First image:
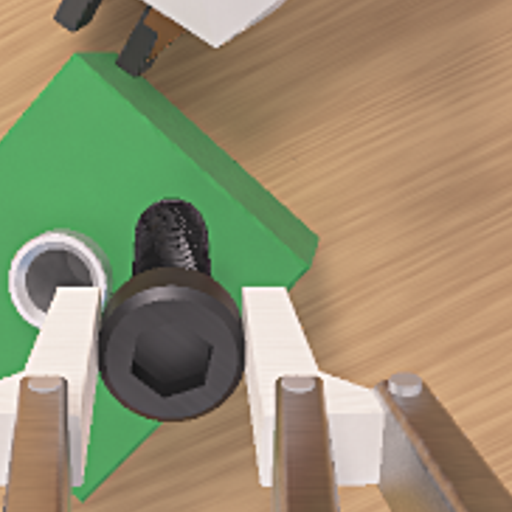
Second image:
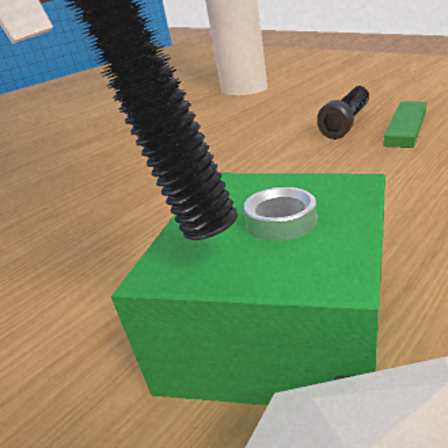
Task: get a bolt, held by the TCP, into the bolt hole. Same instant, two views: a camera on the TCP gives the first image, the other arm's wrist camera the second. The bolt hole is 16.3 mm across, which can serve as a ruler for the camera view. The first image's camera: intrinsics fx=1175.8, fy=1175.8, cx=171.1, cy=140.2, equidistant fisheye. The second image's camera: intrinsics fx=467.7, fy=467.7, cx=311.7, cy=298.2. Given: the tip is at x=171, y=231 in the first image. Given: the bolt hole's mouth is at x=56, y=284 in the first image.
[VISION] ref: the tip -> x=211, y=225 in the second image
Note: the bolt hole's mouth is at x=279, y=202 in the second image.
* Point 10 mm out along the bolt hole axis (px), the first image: x=44, y=293
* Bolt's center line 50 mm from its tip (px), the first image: x=171, y=320
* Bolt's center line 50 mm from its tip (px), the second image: x=113, y=16
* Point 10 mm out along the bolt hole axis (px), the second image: x=276, y=172
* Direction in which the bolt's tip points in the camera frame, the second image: [0.29, 0.78, 0.56]
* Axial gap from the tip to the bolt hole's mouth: 8.0 mm
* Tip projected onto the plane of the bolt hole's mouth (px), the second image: x=216, y=250
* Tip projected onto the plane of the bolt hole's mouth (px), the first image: x=177, y=226
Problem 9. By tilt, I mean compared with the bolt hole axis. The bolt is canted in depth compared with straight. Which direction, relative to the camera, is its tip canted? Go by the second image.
Toward the camera
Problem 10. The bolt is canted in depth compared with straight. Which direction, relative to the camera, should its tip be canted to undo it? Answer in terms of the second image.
Away from the camera
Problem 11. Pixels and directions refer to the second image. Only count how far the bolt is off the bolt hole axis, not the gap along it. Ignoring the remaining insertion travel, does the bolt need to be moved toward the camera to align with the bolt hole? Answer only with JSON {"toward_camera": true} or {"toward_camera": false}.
{"toward_camera": false}
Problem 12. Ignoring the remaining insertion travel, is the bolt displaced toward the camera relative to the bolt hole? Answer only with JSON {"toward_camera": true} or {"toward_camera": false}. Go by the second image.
{"toward_camera": true}
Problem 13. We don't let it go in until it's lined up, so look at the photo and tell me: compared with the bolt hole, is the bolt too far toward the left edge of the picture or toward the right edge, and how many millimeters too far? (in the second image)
Toward the left edge, 20.6 mm
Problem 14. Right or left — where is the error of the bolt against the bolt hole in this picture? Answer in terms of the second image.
Left
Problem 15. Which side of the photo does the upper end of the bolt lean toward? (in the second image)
The left.
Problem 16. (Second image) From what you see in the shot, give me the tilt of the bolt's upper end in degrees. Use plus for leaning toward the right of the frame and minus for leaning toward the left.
-13°
